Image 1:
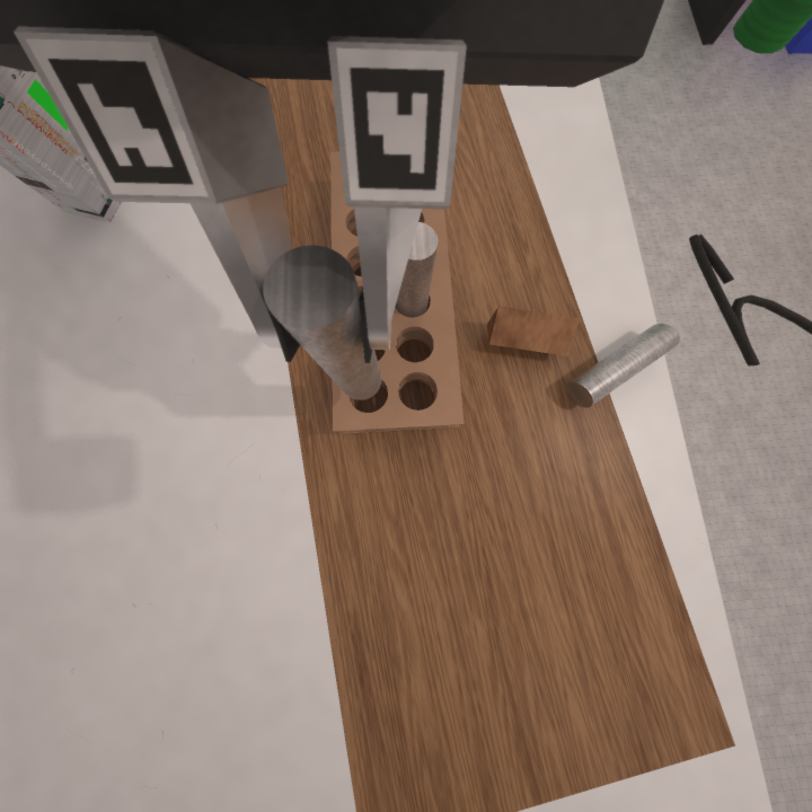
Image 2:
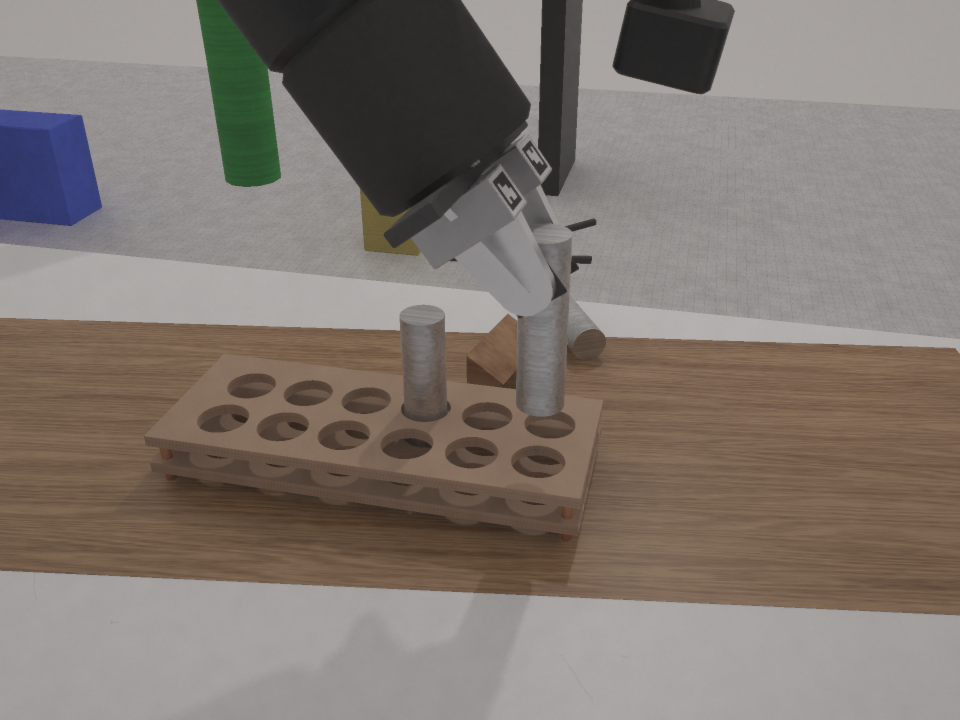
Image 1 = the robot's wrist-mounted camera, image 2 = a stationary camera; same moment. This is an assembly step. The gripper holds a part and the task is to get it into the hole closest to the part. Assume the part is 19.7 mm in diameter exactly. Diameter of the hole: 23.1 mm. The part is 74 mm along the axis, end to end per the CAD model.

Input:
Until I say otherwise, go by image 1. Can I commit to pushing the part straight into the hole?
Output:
Yes. It's lined up and straight, so guide it straight in.
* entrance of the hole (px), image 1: [368, 393]
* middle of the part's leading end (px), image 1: [360, 379]
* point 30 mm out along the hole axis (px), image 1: [360, 379]
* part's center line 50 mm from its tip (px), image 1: [336, 334]
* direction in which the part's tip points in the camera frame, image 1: [-0.01, 0.18, 0.98]
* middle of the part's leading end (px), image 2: [540, 403]
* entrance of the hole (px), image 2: [538, 461]
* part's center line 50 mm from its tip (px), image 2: [543, 292]
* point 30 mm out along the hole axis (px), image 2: [540, 401]
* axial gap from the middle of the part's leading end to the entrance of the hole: 29.2 mm
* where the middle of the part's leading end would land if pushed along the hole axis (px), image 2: [538, 461]
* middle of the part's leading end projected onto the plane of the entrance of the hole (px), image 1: [368, 393]
